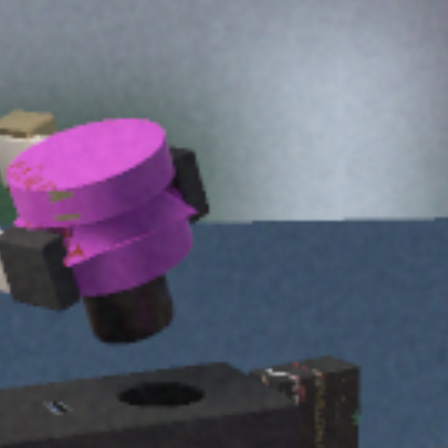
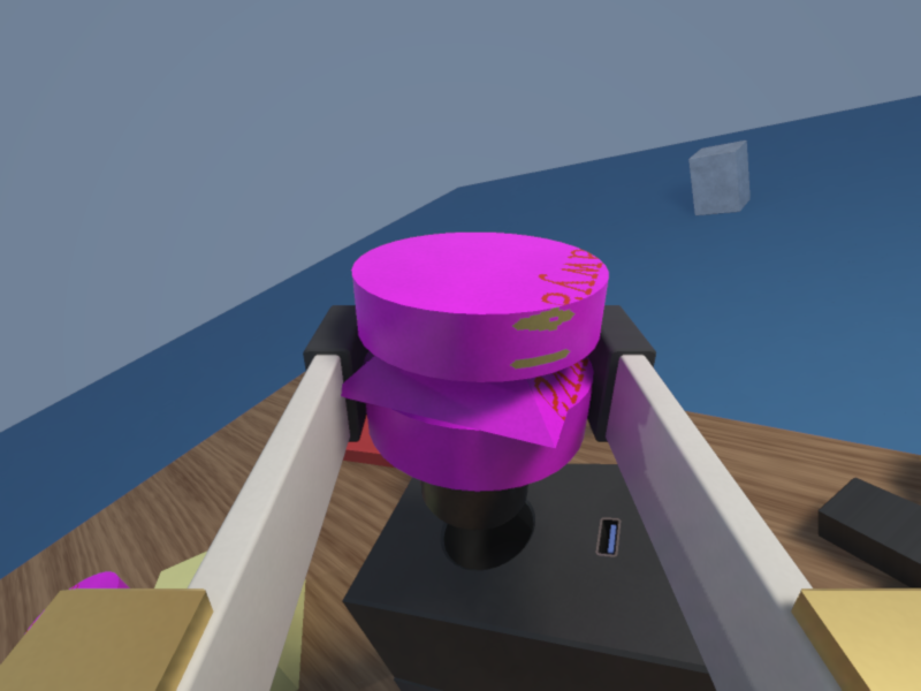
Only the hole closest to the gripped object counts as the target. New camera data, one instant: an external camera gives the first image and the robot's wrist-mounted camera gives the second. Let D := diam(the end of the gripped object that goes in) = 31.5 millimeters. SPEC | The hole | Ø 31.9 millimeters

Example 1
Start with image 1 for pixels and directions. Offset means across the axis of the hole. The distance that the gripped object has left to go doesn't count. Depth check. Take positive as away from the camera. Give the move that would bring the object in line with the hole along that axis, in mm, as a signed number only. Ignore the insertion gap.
-4.6

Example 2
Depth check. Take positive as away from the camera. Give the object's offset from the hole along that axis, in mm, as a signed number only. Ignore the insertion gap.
+4.6

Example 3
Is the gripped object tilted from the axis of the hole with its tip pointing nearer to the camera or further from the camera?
further

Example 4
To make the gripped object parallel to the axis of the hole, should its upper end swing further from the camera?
yes

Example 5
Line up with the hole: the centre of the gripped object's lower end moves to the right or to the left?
right

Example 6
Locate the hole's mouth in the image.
(160, 394)

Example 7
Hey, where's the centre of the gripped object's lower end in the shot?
(134, 323)

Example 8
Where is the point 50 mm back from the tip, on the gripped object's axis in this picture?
(99, 203)

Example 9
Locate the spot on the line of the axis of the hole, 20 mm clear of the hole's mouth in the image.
(159, 342)

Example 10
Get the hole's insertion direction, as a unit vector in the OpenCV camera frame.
[0.02, 0.97, 0.23]

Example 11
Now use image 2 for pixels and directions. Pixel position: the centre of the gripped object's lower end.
(474, 489)

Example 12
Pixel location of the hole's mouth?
(486, 525)

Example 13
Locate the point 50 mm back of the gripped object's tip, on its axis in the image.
(477, 340)

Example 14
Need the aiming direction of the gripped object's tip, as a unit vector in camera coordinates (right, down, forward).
[0.00, 0.89, 0.46]

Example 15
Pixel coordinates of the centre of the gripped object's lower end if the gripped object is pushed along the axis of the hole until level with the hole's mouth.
(498, 547)

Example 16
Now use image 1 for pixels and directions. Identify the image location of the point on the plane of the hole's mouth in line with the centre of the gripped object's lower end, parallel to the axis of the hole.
(135, 391)
